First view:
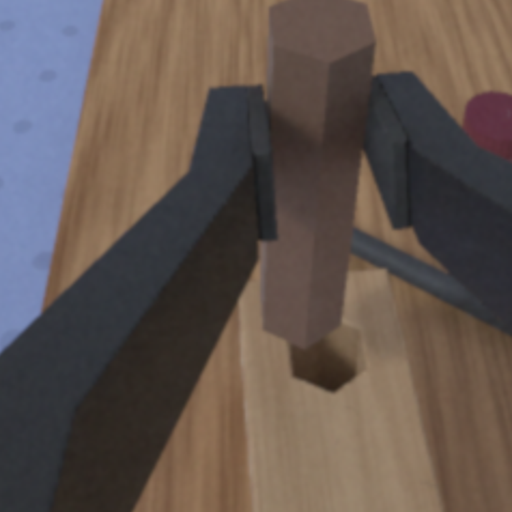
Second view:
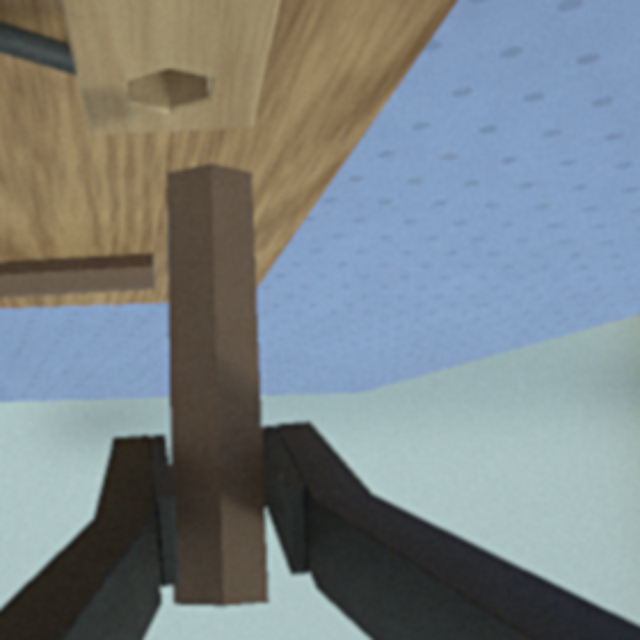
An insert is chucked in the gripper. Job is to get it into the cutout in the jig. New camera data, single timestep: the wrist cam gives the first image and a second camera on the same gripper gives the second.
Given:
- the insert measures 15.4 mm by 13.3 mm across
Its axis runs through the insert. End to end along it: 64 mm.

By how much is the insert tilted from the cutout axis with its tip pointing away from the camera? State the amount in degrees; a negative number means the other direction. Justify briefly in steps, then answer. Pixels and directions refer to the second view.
If it were straight, the insert would be seen about 70° from end-on
It's seen about 69° from end-on
Its back end leans 70 - 69 = 1° closer to the camera, so its tip points farther from the camera
Answer: 1
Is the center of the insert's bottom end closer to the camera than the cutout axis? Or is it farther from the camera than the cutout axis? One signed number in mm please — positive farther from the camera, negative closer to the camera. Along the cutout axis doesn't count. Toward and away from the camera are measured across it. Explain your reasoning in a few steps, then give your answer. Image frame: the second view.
The second view: tip at (208, 181), cutout at (169, 91)
The first view: tip at (299, 307), cutout at (327, 351)
Let g be the gap along the axis, d the offset away from the second view's camera, and s the offset to the right in the second view
s ≈ 5.5 mm
In the second view it looks 14.3 mm out along the axis: 0.9 g + 0.43 d - 0.01 s = 14.3
In the first view it looks 6.5 mm out along the axis: 0.53 g + 0.83 d - 0.19 s = 6.5
Solving: g = 16.7 mm, d = -1.6 mm
Answer: -1.6
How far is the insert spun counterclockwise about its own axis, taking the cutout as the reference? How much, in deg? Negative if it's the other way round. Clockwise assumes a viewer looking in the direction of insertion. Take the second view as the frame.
-1
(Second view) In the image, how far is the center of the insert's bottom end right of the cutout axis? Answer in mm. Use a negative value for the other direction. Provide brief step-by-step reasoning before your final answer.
Tip at (208, 181), cutout at (169, 91)
Gap along the axis ≈ 16.5 mm
Pushed straight in, it lands at (202, 86)
Its miss has a component of 33.2 px right
Scale that way ≈ 6.07 px/mm
Offset = 33.2 / 6.07 = 5.5 mm
Answer: 5.5
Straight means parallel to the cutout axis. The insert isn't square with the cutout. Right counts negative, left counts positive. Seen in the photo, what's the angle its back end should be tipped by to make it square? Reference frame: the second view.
-2°
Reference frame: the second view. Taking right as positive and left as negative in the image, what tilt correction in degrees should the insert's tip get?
-2°
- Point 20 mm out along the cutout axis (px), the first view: (330, 284)
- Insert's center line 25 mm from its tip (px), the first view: (307, 214)
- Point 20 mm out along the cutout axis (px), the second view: (175, 207)
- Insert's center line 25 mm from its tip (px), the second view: (212, 334)
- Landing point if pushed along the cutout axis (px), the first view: (299, 361)
